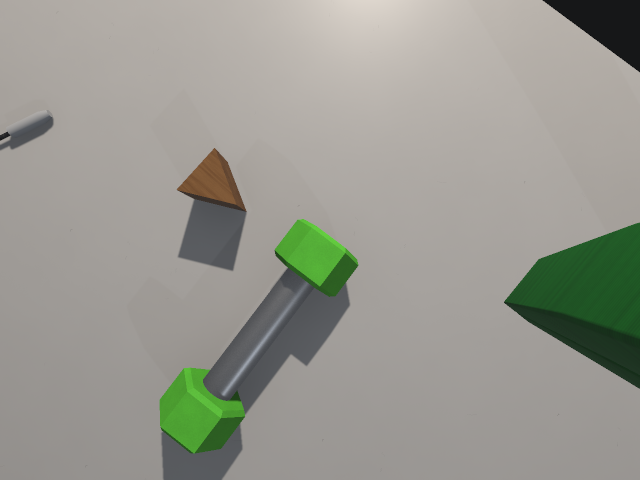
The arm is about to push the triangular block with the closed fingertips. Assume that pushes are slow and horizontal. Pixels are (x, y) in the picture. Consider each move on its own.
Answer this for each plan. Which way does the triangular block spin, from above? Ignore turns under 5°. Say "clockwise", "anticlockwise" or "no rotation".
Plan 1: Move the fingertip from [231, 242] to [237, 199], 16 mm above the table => anticlockwise
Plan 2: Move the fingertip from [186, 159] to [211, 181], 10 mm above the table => no rotation
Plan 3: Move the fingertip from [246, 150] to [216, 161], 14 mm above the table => anticlockwise
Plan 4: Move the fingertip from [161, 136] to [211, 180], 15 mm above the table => no rotation
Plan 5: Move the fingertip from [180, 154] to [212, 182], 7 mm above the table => no rotation
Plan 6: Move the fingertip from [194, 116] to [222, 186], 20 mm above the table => clockwise
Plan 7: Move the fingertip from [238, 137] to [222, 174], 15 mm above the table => anticlockwise
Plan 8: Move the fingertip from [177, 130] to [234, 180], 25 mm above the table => clockwise
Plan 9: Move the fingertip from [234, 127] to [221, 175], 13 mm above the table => anticlockwise
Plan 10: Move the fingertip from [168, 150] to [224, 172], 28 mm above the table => clockwise
